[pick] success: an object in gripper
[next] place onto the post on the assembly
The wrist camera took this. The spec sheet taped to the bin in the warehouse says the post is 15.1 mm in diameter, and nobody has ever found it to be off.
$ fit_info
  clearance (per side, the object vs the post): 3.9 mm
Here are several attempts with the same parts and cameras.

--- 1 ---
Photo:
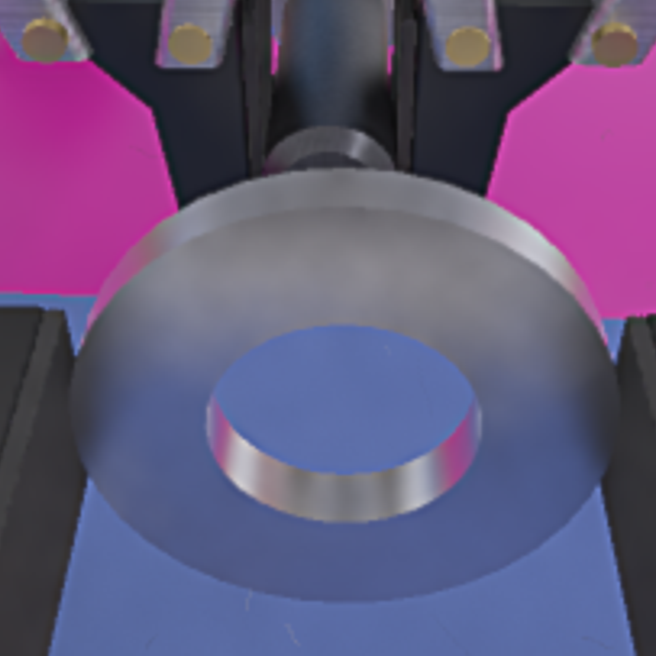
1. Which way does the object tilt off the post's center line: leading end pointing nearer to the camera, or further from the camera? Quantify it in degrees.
0 degrees
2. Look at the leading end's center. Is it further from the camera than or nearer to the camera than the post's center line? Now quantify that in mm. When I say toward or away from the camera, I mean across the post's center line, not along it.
Further, 0.2 mm
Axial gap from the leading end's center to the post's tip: 28.4 mm

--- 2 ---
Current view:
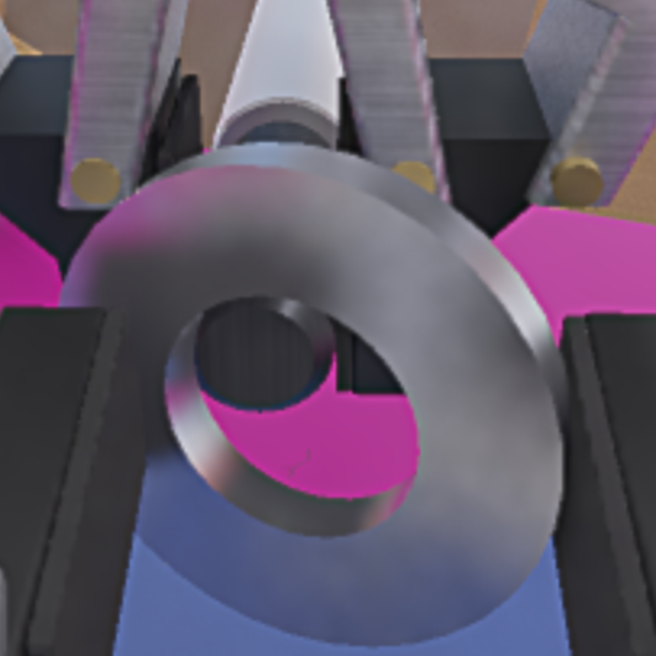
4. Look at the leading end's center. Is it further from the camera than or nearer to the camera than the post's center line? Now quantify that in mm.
Nearer, 3.0 mm
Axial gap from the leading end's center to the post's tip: 7.9 mm

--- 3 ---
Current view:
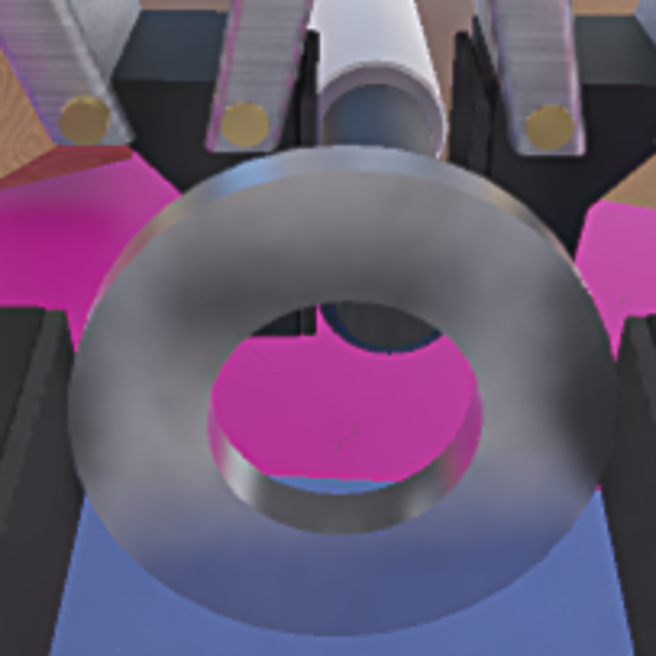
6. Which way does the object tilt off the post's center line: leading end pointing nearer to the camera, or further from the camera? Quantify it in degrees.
0 degrees
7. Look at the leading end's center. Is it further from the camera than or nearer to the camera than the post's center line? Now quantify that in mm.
Further, 0.9 mm
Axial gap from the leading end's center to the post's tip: 12.8 mm
